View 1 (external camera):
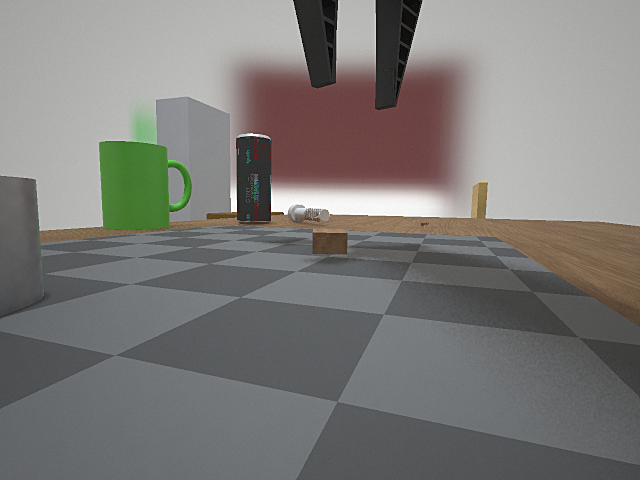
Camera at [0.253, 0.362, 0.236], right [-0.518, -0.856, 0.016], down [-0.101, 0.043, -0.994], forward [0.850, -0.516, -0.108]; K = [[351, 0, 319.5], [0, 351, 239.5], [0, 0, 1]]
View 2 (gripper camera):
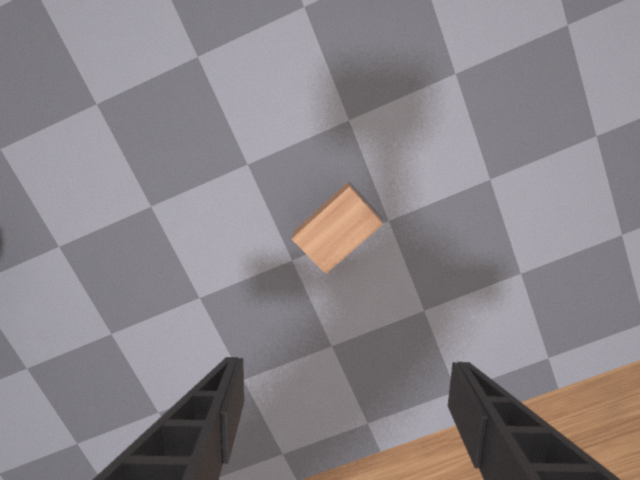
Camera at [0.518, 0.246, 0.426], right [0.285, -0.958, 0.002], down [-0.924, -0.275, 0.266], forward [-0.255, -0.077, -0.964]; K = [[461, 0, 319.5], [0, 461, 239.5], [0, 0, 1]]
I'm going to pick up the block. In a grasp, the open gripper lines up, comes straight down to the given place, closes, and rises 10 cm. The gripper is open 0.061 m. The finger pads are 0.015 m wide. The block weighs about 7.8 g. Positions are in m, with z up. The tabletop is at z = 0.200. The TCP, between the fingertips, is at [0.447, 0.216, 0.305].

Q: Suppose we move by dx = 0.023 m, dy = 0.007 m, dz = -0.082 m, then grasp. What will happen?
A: The fingers miss it, and close on air.

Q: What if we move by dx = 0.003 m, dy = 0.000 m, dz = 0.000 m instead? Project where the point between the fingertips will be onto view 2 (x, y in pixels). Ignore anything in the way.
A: [350, 373]

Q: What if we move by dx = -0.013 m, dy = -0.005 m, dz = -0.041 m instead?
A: [343, 354]
